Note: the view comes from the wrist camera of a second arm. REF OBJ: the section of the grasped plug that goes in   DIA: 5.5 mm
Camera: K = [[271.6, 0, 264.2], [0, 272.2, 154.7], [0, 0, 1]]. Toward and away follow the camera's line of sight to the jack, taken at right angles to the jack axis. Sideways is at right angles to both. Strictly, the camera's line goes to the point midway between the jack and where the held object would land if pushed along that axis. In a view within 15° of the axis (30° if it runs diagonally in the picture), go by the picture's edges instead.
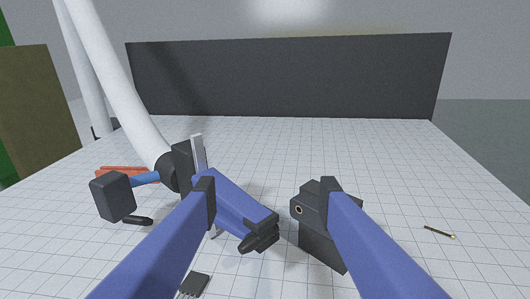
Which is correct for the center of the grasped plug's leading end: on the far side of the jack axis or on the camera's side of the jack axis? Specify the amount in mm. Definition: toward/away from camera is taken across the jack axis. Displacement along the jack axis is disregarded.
0 mm
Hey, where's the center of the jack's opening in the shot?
[298, 209]
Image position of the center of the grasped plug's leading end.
[282, 220]
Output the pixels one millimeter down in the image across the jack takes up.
1.1
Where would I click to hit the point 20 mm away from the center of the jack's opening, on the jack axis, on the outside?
[284, 219]
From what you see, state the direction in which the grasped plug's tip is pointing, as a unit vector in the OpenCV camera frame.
[0.72, -0.32, 0.62]
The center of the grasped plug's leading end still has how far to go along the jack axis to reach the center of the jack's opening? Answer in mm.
22 mm
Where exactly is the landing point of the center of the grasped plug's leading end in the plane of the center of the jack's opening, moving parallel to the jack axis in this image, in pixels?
[298, 209]
